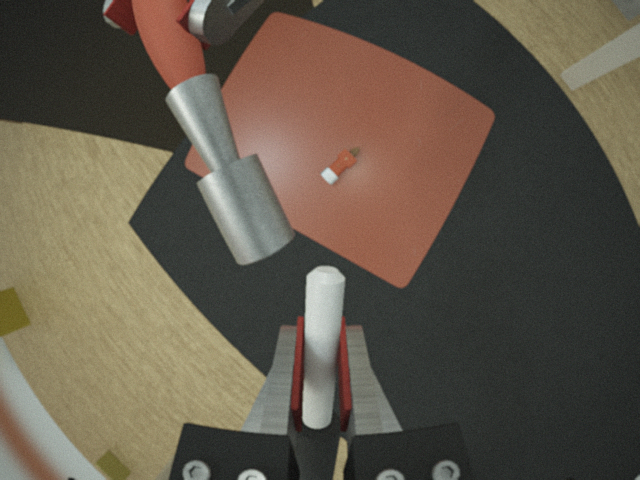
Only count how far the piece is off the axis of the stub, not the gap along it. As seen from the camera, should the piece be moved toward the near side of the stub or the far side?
near

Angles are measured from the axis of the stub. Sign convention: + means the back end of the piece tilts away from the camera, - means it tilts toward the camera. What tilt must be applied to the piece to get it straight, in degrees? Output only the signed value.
+3

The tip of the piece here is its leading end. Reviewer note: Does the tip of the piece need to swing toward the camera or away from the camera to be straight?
The tip needs to swing 3° toward the camera.

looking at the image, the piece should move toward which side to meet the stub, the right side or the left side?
the right side

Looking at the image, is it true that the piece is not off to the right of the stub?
Yes

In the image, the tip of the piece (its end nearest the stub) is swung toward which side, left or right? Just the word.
right
